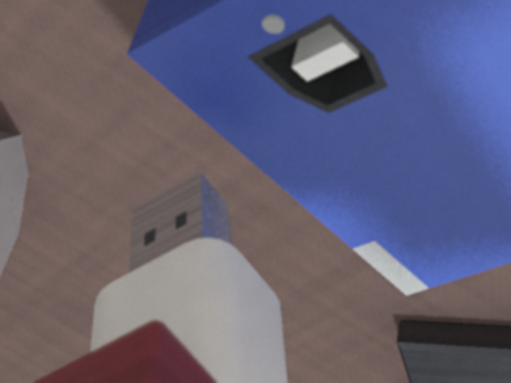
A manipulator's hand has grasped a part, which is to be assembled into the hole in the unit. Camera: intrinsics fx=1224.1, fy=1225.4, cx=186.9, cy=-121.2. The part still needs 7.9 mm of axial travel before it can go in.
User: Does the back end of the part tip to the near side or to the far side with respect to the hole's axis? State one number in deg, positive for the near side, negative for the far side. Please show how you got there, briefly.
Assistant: If it were straight, the part would be seen about 56° from end-on
It's seen about 40° from end-on
Its back end leans 56 - 40 = 16° to the near side, so its tip points to the far side
Final answer: 16
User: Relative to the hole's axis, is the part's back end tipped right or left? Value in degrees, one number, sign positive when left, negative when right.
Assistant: -12
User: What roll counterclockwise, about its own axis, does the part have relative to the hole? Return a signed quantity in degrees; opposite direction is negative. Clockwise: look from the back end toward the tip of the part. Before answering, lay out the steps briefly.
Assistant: Across its tip, its midline runs from (154, 232) to (221, 195)
Matched to the hole, that would run from (158, 236) to (217, 191)
So it's rolled about 10° clockwise
Final answer: -10
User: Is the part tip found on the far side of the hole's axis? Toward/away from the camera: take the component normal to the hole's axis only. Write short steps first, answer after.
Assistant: Tip at (187, 213), hole at (323, 68)
Gap along the axis ≈ 7.9 mm
Pushed straight in, it lands at (206, 150)
Its miss has a component of 111.3 px to the far side
Scale that way ≈ 6.61 px/mm
Offset = 111.3 / 6.61 = 16.8 mm
Final answer: Yes
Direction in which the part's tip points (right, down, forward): [0.00, -0.42, 0.91]
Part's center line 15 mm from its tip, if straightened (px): (146, 352)
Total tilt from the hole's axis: 20°
